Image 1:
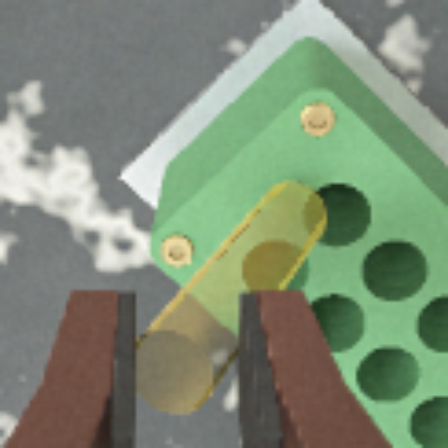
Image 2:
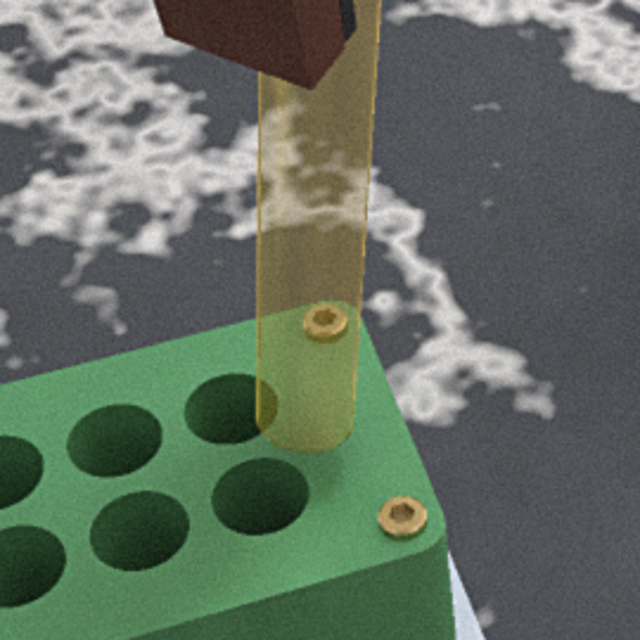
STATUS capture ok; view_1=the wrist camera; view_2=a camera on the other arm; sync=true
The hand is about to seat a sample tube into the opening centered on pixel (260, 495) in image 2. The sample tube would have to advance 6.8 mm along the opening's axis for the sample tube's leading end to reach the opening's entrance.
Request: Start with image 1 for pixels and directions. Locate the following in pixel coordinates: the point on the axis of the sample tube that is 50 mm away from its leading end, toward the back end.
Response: (213, 317)
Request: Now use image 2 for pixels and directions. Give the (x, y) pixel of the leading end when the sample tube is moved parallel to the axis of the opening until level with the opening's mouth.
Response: (312, 459)
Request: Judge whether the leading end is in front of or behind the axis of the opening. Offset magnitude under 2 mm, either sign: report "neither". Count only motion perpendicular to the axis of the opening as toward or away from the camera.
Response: behind
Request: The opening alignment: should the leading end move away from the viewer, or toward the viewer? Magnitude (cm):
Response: toward, 0.42 cm
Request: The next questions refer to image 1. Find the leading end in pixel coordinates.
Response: (295, 212)
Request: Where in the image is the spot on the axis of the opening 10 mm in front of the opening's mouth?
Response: (340, 235)
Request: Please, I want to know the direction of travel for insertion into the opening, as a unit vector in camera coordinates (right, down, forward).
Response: [0.08, -0.37, 0.93]
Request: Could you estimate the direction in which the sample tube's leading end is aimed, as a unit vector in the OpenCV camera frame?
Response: [0.35, -0.32, 0.88]
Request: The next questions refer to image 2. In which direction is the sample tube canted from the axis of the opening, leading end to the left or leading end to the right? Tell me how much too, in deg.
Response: left, 12 degrees
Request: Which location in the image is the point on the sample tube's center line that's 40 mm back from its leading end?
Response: (315, 141)
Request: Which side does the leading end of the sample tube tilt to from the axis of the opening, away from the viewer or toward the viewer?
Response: toward
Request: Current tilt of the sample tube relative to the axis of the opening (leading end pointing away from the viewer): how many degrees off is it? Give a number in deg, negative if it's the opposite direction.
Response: -11
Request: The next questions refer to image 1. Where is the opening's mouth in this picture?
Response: (337, 215)
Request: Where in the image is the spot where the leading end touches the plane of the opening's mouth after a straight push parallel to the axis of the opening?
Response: (294, 199)
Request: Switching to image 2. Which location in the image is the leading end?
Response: (304, 427)
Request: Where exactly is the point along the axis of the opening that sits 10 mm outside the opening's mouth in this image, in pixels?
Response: (246, 448)
